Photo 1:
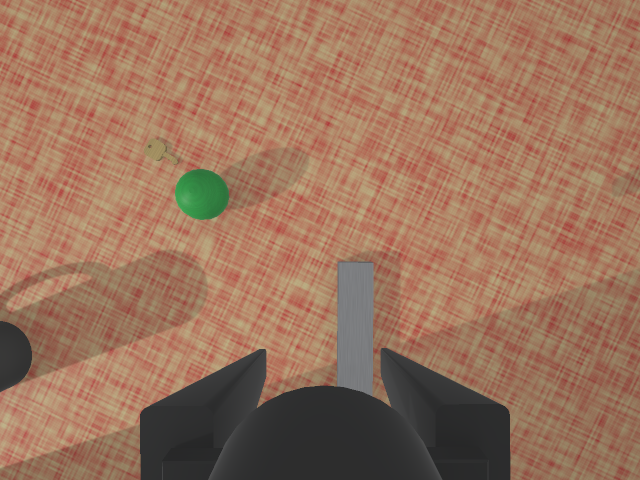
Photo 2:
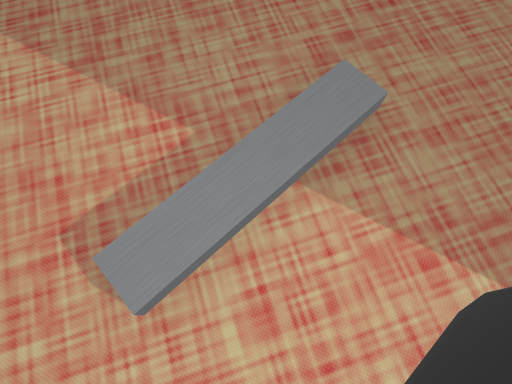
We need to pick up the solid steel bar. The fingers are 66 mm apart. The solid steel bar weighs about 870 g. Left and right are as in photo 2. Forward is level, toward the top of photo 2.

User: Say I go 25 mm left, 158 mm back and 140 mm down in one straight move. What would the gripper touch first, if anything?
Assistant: The ball
